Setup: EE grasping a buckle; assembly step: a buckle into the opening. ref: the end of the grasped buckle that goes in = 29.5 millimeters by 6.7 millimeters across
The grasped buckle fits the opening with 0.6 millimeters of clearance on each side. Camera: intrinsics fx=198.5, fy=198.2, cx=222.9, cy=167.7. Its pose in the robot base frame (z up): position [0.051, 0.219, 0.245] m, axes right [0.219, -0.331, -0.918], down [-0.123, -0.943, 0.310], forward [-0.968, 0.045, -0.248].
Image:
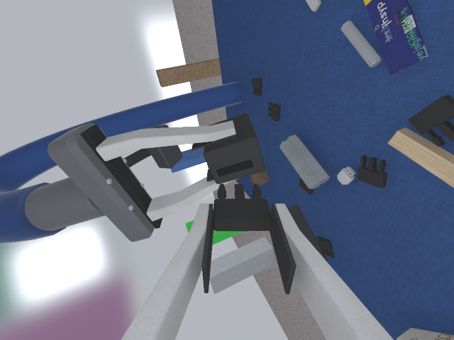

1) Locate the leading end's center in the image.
(238, 187)
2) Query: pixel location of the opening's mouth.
(234, 168)
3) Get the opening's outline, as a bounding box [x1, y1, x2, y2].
[215, 159, 253, 177]
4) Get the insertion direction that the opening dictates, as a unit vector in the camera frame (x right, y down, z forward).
[-0.02, -0.55, 0.84]
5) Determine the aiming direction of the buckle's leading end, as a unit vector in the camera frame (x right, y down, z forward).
[0.00, -0.51, 0.86]
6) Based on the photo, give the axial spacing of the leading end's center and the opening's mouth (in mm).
28 mm
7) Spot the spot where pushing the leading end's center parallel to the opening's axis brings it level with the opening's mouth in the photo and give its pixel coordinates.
(235, 166)
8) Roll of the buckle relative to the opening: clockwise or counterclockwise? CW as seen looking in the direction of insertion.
Clockwise
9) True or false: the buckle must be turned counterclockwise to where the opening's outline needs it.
True
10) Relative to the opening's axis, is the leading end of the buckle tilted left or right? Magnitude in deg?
Right, 0.7 degrees
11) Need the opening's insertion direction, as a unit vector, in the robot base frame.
[-0.75, 0.56, -0.36]
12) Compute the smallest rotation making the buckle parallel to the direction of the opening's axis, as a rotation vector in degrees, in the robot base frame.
[1, 0, -2]
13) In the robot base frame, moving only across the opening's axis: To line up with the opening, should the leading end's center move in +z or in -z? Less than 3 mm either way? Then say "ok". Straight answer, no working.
ok
